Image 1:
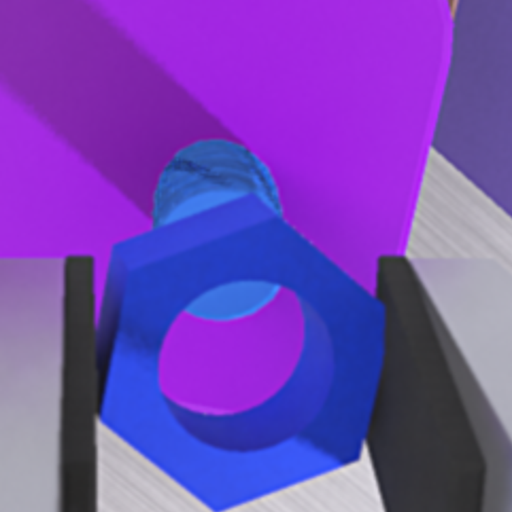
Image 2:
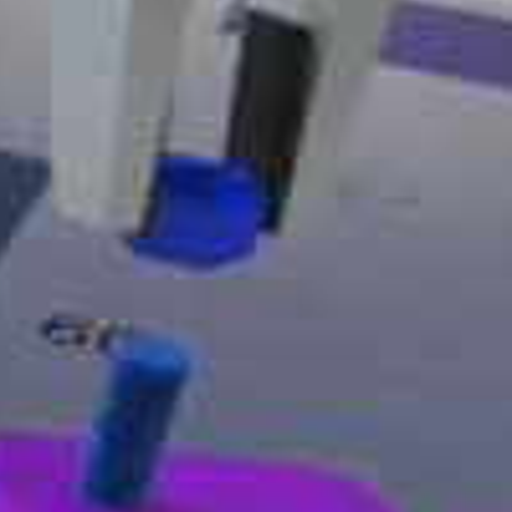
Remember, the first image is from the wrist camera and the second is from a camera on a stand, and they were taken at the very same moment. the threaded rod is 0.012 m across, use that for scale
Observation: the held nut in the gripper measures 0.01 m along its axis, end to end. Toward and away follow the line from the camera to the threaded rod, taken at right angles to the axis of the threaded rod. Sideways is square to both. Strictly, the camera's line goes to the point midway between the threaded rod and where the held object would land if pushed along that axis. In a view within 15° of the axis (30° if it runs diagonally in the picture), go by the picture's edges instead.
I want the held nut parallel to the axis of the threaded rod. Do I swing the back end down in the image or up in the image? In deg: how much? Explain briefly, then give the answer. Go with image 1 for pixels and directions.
Leading end at (222, 334)
10 mm back along its center line: (246, 366)
If it were straight, that would be at (224, 367)
The difference has a component of 0.7 px up in the image
At about 13.58 px/mm, that's 0.7 / 13.58 = 0.1 mm
Its back end leans asin(0.1 / 10) = 1° that way, so its leading end points down in the image
Answer: Down, 1 deg
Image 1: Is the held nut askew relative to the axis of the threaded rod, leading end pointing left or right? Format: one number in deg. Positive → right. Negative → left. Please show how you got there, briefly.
Leading end at (222, 334)
10 mm back along its center line: (246, 366)
If it were straight, that would be at (224, 367)
The difference has a component of 21.8 px right
At about 14.12 px/mm, that's 21.8 / 14.12 = 1.5 mm
Its back end leans asin(1.5 / 10) = 9° that way, so its leading end points left
Answer: -9
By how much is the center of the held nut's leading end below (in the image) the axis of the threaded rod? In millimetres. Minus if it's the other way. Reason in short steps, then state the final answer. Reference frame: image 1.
Leading end at (222, 334), threaded rod at (220, 254)
Gap along the axis ≈ 18.1 mm
Pushed straight on, it lands at (218, 284)
Its miss has a component of 29.3 px down in the image
Scale that way ≈ 11.61 px/mm
Offset = 29.3 / 11.61 = 2.5 mm
Answer: 2.5
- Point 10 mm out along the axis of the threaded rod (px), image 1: (222, 279)
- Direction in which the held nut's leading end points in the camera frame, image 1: [-0.11, -0.26, 0.96]
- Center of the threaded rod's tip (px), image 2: (156, 349)
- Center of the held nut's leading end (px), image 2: (182, 240)
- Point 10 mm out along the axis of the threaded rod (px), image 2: (174, 293)
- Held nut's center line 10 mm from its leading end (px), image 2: (192, 183)
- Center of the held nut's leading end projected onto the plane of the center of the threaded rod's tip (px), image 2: (148, 341)
